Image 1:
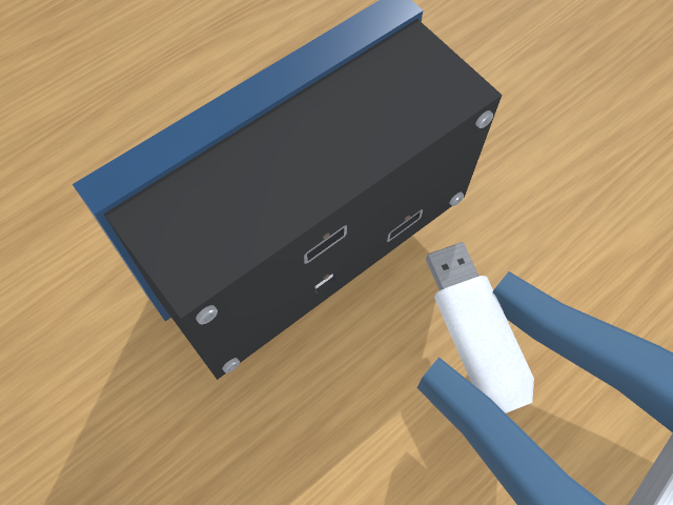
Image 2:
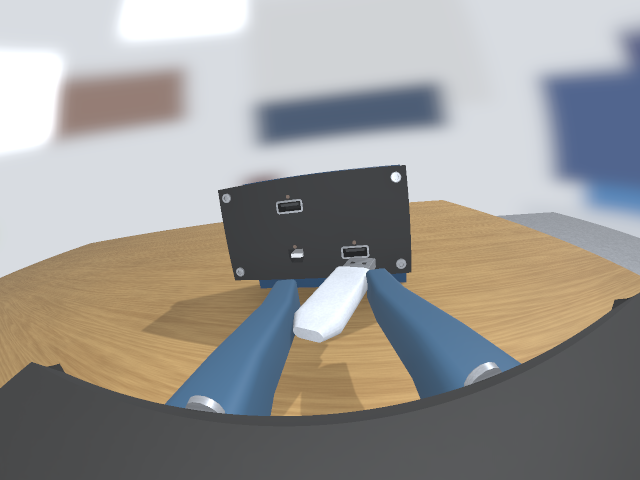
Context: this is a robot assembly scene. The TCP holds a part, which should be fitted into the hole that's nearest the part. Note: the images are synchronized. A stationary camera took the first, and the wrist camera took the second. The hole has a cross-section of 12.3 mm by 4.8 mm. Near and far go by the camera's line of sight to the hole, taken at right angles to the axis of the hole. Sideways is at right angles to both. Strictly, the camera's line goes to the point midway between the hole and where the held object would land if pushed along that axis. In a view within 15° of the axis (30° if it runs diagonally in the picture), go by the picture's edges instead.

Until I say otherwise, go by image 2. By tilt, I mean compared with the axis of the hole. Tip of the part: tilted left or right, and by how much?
Right by 16°
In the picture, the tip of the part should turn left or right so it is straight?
left
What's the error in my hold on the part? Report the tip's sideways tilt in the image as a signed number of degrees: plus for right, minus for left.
16°
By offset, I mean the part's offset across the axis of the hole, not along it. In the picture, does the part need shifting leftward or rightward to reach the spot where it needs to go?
It needs shifting leftward.
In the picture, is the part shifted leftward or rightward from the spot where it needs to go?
It's shifted rightward.
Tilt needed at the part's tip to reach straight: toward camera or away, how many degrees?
Away, 10°
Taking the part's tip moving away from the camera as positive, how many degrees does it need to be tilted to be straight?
10°
